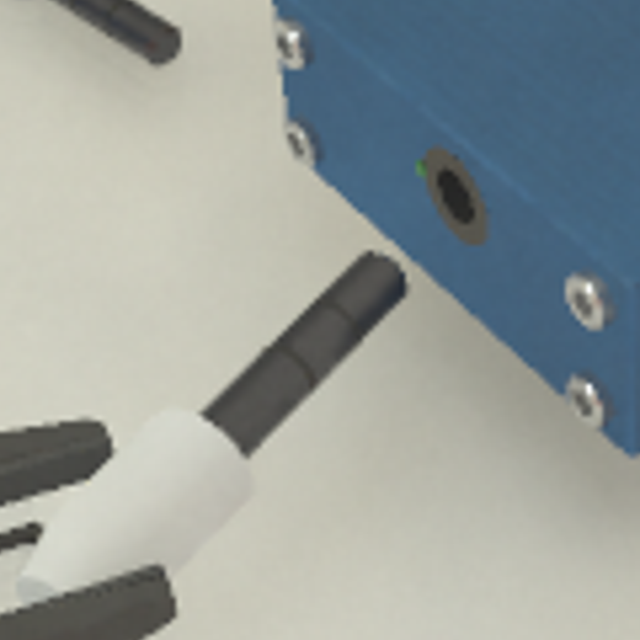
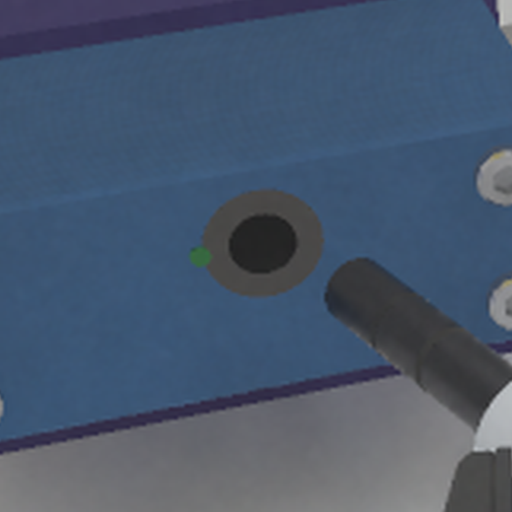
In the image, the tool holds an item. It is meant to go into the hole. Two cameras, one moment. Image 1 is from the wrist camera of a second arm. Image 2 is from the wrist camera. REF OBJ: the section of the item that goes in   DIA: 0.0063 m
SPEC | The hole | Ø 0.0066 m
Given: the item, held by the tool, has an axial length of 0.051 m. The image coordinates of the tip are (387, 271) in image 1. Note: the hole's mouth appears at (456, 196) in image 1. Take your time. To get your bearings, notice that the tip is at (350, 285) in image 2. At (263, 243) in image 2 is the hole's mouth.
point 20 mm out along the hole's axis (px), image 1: (297, 274)
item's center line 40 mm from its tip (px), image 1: (133, 526)
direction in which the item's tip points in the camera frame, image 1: [0.46, -0.58, 0.67]
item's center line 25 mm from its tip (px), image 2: (501, 403)
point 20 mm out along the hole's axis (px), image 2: (292, 347)
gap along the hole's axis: 13.2 mm
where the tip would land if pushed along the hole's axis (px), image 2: (327, 220)
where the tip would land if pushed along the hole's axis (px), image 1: (491, 218)
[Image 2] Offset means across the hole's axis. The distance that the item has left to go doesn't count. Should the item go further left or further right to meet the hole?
left
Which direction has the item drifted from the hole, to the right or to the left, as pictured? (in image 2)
It has drifted to the right.
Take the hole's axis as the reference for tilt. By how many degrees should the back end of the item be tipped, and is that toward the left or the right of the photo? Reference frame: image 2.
20°, toward the left.
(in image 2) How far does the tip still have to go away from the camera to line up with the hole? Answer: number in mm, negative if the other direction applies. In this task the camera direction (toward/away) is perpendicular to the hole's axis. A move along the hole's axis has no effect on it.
0.4
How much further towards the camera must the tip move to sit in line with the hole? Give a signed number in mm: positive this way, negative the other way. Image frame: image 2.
-0.4
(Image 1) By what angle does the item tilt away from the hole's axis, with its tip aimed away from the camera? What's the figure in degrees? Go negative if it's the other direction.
14
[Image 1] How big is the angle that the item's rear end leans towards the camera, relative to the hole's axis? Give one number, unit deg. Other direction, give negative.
14
